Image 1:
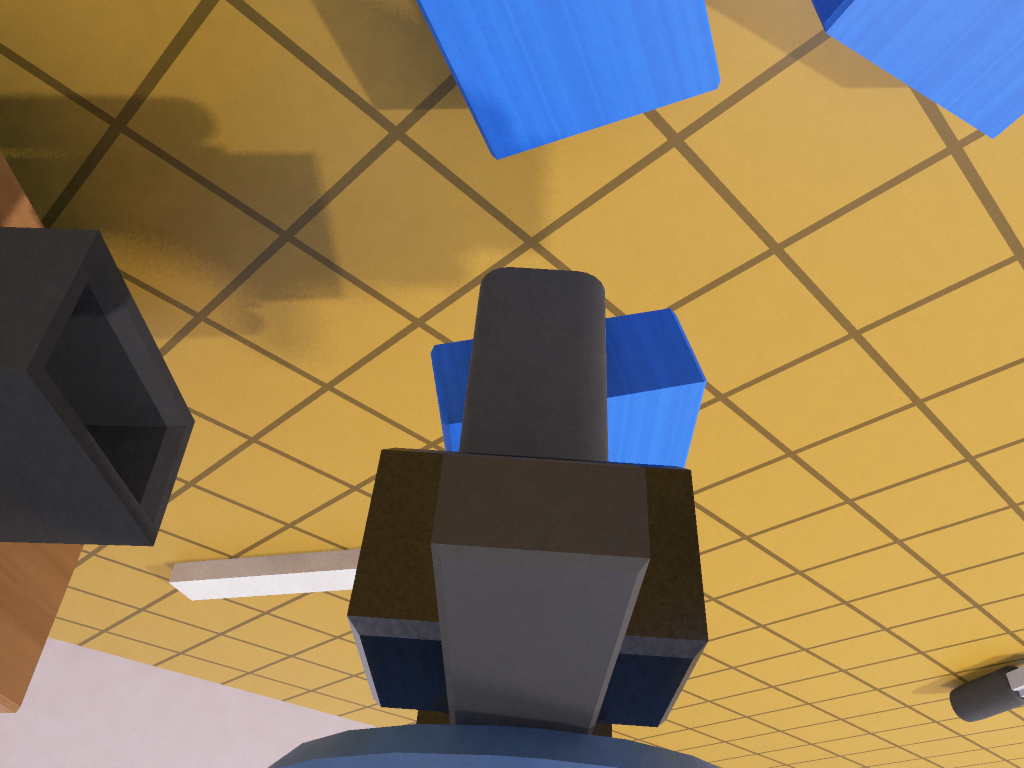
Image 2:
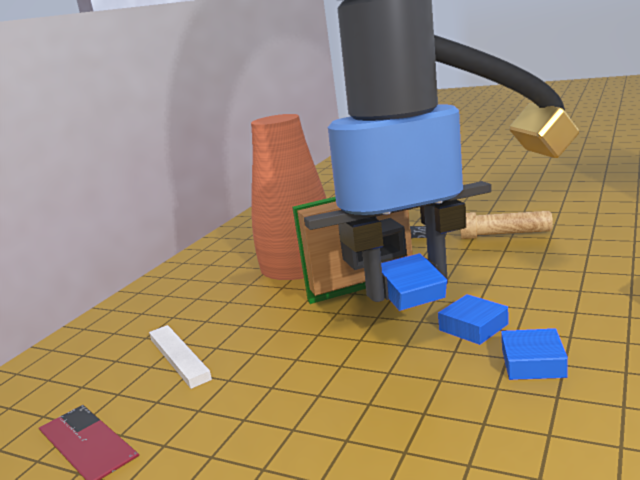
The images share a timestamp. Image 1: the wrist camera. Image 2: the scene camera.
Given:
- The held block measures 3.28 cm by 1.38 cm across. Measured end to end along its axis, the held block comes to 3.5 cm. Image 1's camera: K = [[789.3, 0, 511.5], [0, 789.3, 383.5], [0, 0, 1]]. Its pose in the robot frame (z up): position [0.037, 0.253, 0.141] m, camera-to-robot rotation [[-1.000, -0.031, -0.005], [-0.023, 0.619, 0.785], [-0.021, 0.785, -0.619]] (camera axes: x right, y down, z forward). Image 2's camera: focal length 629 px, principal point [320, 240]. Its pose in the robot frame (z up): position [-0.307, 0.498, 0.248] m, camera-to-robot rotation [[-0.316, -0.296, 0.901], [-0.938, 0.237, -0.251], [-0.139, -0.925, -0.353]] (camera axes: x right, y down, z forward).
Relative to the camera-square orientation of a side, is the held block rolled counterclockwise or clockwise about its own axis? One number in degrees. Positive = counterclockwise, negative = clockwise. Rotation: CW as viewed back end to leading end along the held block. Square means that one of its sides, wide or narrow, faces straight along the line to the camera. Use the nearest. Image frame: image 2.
-35.9
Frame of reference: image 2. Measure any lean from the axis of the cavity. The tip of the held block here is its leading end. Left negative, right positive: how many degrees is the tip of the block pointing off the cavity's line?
-4.0°
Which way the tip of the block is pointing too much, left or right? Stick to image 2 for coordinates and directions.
It points too much to the left.
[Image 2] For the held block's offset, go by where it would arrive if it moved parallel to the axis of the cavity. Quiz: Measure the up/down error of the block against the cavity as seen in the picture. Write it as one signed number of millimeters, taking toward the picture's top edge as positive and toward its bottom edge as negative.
+2.3 mm
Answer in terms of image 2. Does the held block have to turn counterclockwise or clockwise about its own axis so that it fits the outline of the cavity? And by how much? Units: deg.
counterclockwise, 2.1°
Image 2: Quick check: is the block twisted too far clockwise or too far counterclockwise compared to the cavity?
clockwise
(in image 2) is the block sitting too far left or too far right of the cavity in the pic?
too far left
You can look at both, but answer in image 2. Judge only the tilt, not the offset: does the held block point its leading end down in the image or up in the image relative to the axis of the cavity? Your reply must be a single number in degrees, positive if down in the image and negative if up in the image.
-11.7
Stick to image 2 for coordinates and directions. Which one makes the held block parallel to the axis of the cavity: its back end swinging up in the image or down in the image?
up
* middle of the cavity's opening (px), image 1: [128, 401]
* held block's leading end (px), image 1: [446, 456]
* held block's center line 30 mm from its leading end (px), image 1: [645, 422]
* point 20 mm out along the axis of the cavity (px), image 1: [270, 405]
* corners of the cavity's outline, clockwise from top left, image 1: [100, 279], [179, 427], [152, 506], [58, 365]
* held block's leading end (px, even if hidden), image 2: [397, 267]
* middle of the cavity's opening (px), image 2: [379, 248]
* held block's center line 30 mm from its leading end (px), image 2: [420, 291]
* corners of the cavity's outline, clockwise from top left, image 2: [357, 244], [399, 233], [401, 251], [359, 263]
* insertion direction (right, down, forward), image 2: [-0.32, -0.30, 0.90]
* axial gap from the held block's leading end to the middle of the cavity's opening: 44.9 mm
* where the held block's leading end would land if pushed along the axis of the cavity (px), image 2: [370, 246]
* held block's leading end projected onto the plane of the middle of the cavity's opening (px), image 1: [137, 447]
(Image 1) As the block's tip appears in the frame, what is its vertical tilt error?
Tip tilted down
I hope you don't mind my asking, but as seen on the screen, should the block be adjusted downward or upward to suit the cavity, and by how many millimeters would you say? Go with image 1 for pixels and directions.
Upward, 6.5 mm
